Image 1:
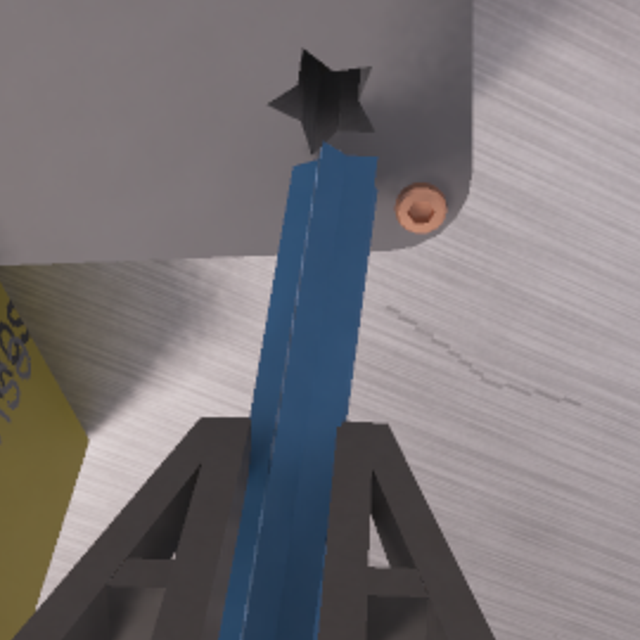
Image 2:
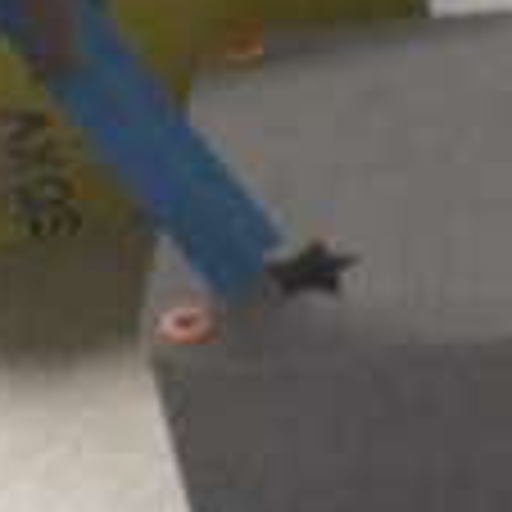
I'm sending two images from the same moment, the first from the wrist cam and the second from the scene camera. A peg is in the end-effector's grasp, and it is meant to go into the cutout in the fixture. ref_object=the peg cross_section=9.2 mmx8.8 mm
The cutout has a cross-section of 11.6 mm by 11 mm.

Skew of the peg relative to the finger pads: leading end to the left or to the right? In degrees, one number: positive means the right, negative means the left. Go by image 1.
5
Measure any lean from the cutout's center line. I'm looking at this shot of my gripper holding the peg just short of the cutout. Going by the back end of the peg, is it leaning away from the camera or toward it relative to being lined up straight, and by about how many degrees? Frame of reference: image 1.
Away from the camera, 28°
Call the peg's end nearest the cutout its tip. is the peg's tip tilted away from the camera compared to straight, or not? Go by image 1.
no
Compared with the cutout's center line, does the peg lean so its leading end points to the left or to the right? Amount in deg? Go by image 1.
Right, 3°
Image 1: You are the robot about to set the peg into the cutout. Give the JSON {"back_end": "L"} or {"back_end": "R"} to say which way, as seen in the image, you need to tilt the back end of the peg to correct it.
{"back_end": "R"}
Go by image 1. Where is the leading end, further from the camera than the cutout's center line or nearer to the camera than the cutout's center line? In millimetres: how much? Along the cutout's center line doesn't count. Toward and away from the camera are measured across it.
Further, 6 mm
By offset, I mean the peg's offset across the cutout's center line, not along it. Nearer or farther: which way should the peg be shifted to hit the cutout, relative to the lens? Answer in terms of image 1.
Nearer
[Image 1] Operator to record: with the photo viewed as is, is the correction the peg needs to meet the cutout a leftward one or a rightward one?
Leftward
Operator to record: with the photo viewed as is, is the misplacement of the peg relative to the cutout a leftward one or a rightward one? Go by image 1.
Rightward
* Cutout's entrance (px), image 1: (325, 102)
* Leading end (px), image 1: (340, 168)
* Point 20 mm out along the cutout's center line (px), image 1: (315, 194)
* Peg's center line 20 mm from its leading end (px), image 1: (314, 339)
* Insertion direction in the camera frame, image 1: [0.02, -0.59, 0.80]
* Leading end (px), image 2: (246, 265)
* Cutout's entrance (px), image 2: (310, 270)
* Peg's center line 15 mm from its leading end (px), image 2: (160, 159)
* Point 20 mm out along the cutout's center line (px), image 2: (276, 116)
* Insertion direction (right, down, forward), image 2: [0.08, 0.81, 0.58]
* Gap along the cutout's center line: 2 mm
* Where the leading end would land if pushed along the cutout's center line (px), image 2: (250, 282)
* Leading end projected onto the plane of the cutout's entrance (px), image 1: (340, 159)
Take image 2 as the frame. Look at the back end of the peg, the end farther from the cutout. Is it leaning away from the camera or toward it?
Away
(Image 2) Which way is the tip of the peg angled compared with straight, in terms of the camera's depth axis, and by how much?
Toward the camera, 14°
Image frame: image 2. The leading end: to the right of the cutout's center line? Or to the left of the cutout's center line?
Left
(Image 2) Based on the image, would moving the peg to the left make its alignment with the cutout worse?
Yes
